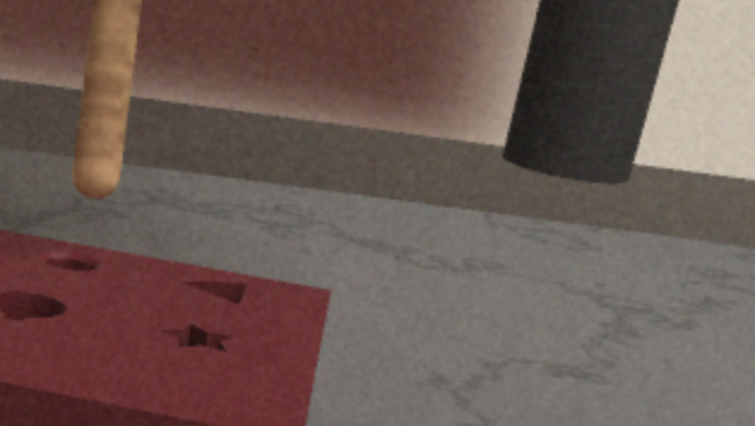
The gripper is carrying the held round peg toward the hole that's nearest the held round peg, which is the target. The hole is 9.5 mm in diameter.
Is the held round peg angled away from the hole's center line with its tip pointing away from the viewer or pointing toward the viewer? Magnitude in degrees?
21.1° toward
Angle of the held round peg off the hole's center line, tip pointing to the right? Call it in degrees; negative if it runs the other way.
0.0
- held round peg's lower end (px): [93, 198]
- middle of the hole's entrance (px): [70, 261]
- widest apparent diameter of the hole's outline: 52 px
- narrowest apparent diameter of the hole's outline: 15 px
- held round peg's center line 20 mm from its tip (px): [106, 87]
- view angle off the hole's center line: 73.8°
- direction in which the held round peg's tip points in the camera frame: [-0.12, 0.99, -0.03]
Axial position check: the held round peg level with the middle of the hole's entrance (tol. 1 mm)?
no
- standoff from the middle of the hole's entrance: 11.8 mm
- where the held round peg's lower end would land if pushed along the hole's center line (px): [85, 261]
